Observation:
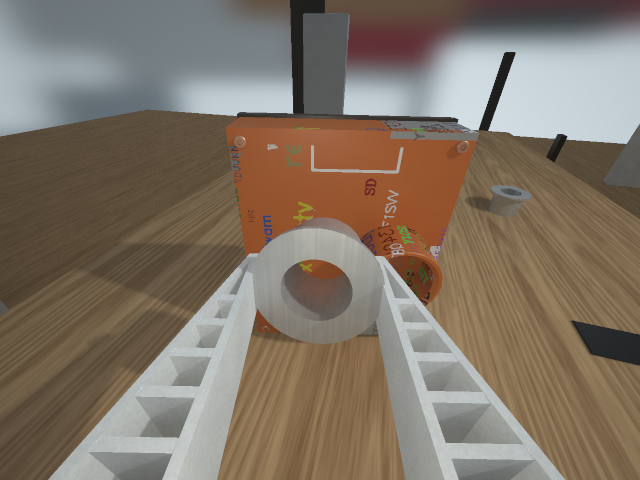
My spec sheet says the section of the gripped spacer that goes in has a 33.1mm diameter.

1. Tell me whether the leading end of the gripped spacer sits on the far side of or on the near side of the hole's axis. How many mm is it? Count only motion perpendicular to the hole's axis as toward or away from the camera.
near side, 29.5 mm
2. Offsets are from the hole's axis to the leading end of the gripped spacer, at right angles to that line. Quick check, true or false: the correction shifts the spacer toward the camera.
False
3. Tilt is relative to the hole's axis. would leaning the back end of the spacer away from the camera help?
yes
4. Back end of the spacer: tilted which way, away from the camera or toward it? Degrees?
Toward the camera, 11°
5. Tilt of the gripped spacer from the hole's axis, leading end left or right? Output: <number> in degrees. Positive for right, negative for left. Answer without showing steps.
+3
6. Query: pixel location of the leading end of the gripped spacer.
(323, 254)
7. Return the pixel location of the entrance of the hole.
(398, 287)
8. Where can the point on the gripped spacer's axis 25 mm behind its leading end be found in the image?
(316, 287)
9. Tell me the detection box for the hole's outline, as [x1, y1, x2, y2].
[363, 259, 434, 311]
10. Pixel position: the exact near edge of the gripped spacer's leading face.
(314, 218)
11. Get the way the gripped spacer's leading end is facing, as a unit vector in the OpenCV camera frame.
[0.11, -0.41, 0.91]
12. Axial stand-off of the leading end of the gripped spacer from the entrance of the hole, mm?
3.5 mm
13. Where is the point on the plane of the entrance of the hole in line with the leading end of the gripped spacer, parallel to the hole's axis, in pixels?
(323, 249)
